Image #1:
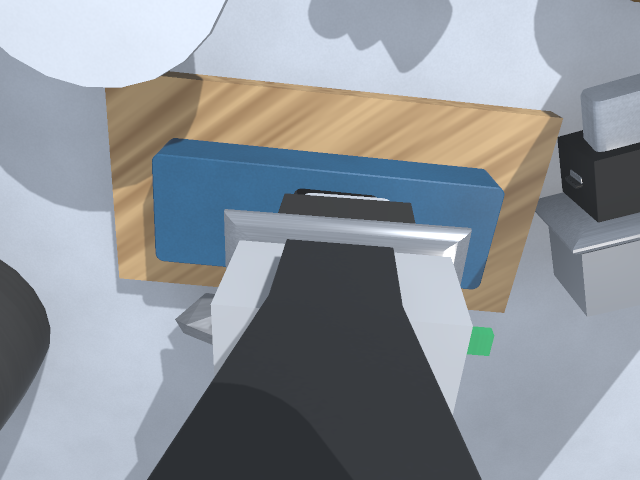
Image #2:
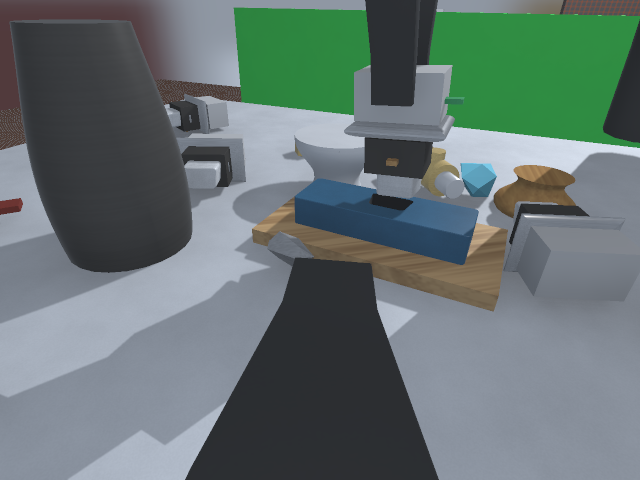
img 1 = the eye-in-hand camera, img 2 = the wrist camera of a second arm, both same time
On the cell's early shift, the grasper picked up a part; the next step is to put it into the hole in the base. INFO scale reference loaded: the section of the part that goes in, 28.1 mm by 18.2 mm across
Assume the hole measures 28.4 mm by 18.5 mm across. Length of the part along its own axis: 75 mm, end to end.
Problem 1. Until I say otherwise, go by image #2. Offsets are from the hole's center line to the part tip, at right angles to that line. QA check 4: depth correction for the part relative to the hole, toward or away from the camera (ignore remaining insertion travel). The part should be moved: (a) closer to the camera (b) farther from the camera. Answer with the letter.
a

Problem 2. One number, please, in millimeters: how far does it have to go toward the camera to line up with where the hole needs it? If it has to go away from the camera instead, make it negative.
+2 mm

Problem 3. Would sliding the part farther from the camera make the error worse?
Yes

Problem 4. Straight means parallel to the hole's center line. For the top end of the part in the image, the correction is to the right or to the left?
right

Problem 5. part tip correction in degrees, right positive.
-4

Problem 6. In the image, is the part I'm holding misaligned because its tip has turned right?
Yes

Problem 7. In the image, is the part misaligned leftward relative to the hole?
No

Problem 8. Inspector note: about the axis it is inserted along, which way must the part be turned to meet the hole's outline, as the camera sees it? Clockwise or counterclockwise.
clockwise
